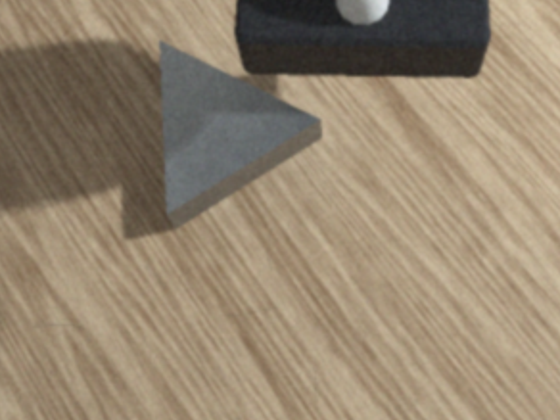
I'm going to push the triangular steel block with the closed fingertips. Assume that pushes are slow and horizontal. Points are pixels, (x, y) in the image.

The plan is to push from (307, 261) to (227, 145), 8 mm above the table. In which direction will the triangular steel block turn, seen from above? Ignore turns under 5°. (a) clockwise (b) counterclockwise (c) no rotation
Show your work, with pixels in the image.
In the image, it goes mostly up.
The center of mass is at (218, 130).
The push's line passes through the center of mass.
Pushing up, through the center of mass, slides it with almost no turn.
Answer: c
